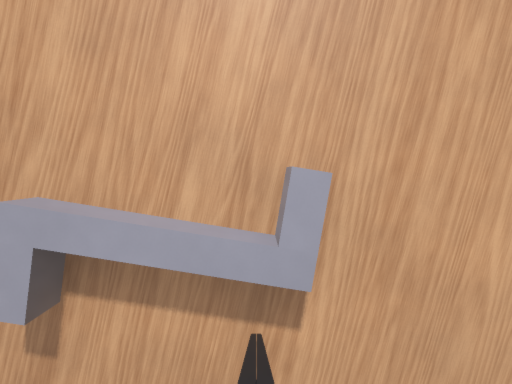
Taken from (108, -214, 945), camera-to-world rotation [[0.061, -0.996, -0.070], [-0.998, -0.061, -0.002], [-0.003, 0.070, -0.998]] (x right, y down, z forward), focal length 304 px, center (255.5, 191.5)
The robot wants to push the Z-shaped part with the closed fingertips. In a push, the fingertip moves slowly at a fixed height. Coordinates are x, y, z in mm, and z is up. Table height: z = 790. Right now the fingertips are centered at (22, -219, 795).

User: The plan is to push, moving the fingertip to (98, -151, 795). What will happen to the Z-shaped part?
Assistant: It slides, and turns counterclockwise by about 10° (seen from above).
